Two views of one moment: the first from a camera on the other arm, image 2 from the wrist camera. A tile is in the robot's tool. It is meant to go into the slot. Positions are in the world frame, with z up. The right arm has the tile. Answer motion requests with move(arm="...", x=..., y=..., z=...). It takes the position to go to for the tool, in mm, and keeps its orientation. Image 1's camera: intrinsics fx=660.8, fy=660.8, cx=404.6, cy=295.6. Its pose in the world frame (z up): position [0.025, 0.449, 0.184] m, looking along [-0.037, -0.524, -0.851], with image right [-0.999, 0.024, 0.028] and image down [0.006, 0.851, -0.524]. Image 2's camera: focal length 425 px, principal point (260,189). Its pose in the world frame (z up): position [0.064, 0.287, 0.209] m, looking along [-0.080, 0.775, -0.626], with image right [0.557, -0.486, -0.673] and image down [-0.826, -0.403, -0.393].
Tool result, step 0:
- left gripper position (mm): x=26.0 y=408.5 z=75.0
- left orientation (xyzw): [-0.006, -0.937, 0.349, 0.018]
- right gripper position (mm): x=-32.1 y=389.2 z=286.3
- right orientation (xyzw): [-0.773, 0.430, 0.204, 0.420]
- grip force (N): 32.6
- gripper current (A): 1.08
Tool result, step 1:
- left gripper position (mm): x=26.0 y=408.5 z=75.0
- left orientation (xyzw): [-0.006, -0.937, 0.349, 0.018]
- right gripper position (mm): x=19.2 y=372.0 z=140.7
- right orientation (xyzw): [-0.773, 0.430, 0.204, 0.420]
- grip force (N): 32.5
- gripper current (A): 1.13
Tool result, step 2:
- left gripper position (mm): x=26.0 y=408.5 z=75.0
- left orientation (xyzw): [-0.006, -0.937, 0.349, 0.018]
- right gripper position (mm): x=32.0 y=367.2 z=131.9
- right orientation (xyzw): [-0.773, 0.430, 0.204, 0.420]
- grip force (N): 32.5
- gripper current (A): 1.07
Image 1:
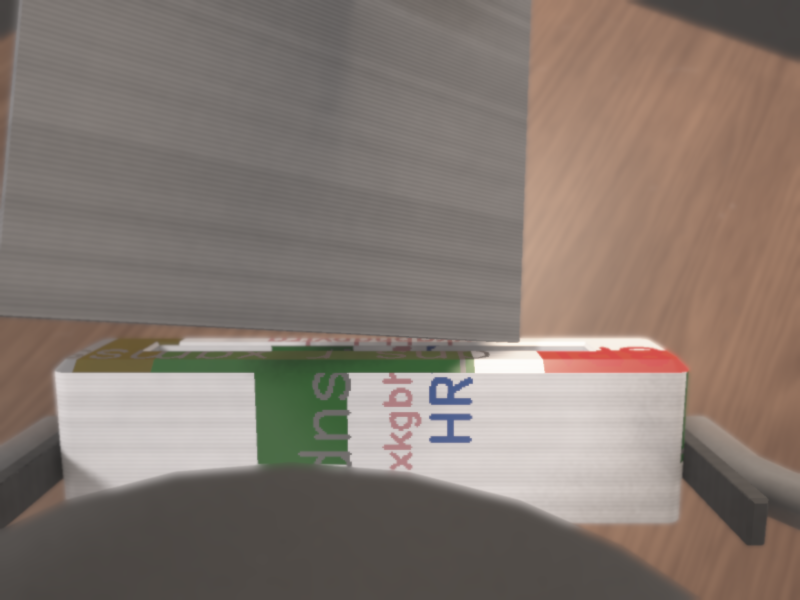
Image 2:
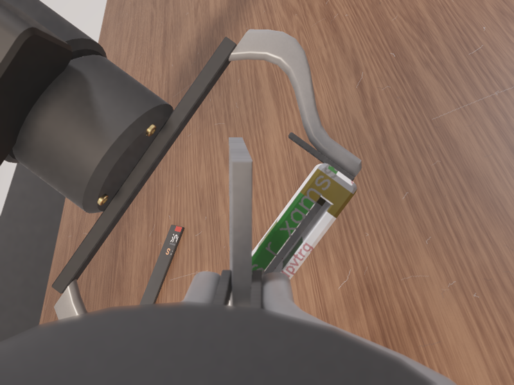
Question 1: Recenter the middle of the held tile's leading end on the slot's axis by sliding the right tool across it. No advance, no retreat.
move(arm="right", x=25.1, y=353.5, z=116.0)
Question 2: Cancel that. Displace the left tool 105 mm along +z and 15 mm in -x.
move(arm="left", x=11.0, y=408.5, z=180.0)
